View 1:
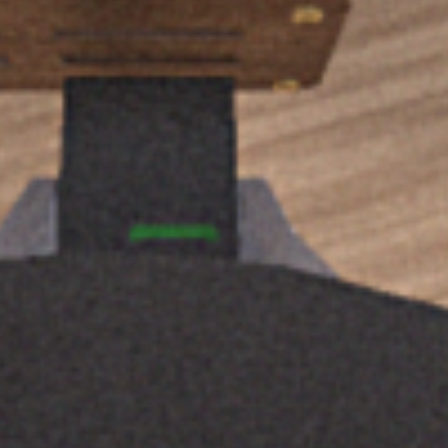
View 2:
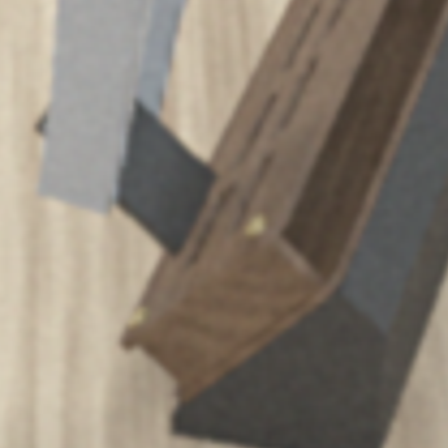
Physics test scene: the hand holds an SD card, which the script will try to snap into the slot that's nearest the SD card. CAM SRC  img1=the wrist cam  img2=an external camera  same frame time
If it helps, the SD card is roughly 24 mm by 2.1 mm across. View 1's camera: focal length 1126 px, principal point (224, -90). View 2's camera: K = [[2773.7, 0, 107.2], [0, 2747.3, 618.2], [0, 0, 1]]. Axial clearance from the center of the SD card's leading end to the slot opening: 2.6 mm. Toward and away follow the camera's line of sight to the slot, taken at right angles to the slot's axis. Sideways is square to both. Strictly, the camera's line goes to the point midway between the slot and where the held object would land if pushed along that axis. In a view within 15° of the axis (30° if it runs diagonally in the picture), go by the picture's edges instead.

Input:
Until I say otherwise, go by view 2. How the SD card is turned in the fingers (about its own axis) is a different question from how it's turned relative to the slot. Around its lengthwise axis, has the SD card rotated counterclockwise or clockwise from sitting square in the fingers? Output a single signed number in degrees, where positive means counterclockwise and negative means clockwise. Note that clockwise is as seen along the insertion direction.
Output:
0.0
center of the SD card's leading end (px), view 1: (150, 78)
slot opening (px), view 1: (150, 61)
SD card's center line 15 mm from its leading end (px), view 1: (148, 185)
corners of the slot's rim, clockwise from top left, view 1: (60, 57), (239, 57), (238, 65), (62, 65)
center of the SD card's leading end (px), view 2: (197, 216)
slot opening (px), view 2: (208, 227)
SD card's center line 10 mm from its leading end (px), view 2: (154, 176)
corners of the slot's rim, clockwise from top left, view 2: (220, 192), (233, 182), (194, 263), (181, 273)
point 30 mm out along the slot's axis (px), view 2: (78, 106)
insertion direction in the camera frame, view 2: [0.72, 0.63, 0.28]
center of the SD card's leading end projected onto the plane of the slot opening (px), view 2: (208, 227)
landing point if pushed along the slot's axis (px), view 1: (150, 61)

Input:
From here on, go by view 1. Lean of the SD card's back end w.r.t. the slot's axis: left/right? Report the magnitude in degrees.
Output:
0.0°

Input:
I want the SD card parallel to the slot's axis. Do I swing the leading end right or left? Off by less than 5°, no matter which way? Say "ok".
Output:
ok
